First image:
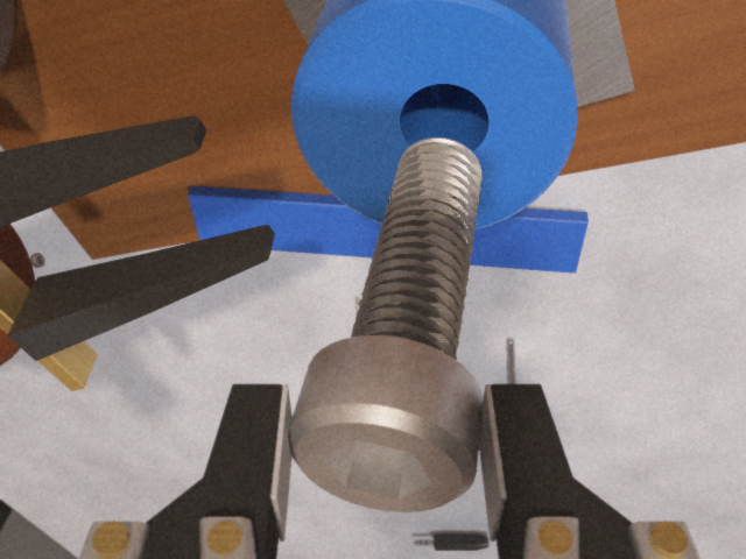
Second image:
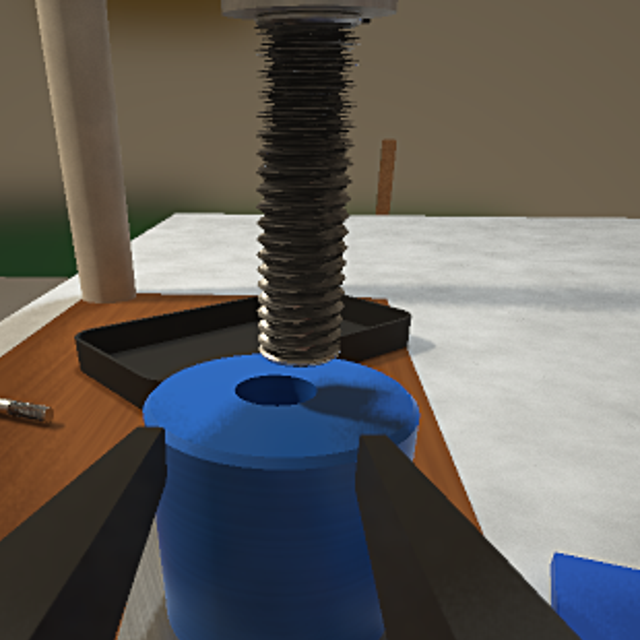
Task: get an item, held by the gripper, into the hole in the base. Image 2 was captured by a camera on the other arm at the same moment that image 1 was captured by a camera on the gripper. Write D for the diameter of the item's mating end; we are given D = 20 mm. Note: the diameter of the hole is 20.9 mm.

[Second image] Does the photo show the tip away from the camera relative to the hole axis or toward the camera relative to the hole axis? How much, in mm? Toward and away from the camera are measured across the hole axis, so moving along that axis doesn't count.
1.9 mm toward
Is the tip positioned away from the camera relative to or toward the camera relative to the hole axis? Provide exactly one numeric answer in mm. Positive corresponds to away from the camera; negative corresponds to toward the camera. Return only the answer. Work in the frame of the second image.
-1.9
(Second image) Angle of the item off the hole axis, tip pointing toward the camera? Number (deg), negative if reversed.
-3
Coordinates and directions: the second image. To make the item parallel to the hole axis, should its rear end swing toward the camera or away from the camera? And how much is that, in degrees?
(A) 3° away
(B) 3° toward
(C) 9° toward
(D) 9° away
A
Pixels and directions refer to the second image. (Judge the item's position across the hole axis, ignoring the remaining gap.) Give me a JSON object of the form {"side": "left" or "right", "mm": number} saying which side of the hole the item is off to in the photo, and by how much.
{"side": "right", "mm": 5.6}
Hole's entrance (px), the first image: (443, 123)
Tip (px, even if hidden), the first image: (440, 170)
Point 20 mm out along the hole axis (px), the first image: (437, 175)
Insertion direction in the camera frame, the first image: [0.13, -0.71, 0.69]
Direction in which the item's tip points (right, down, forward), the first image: [0.19, -0.71, 0.68]
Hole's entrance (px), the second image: (275, 389)
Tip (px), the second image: (299, 352)
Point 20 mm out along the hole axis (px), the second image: (276, 309)
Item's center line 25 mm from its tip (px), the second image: (302, 241)
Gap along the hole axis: 10.5 mm
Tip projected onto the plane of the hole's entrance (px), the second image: (297, 392)
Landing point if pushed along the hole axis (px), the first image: (443, 144)
